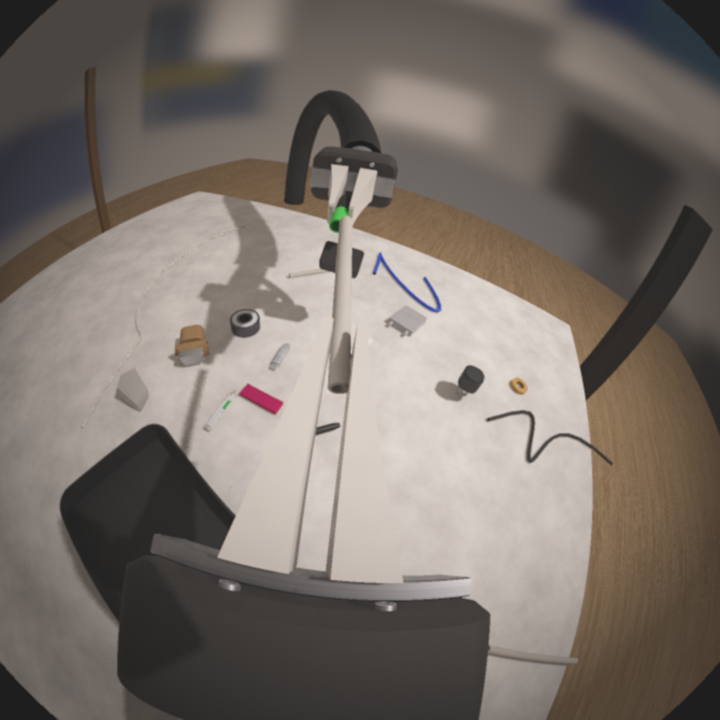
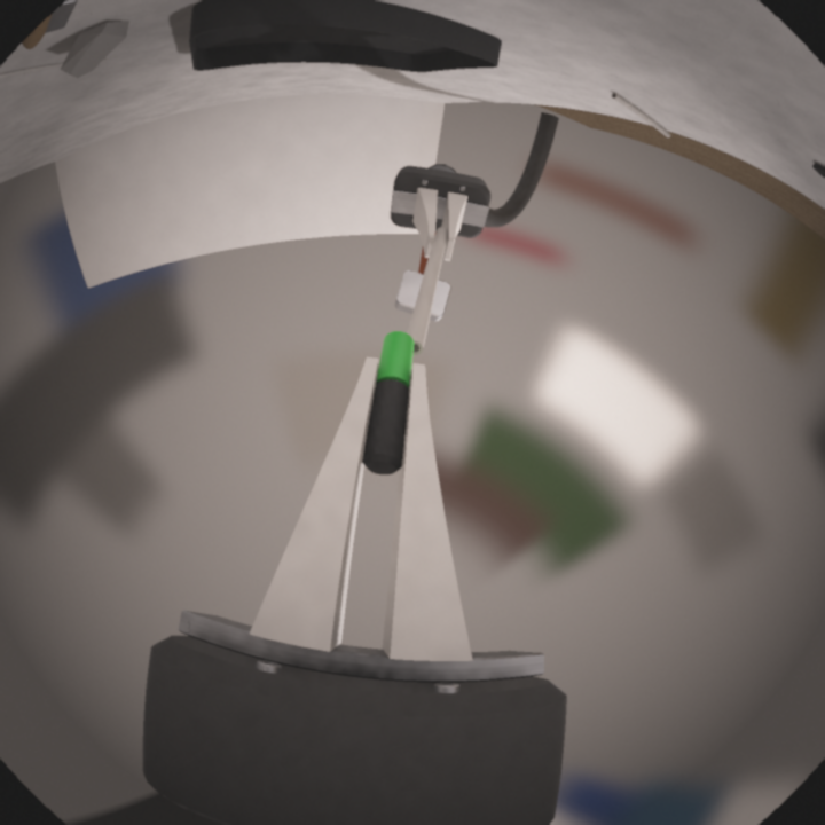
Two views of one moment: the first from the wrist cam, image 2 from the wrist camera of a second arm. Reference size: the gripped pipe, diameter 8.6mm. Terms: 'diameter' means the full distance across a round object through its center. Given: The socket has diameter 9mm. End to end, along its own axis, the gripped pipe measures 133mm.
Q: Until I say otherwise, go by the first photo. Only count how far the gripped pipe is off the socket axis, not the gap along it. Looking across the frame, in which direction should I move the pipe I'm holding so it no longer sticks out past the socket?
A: To the left.
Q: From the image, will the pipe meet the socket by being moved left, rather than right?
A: Yes
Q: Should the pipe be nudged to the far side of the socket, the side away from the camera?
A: Yes
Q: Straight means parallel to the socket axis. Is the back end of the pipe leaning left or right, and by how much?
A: Right, 6°
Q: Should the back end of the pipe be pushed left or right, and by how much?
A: Left, 6°
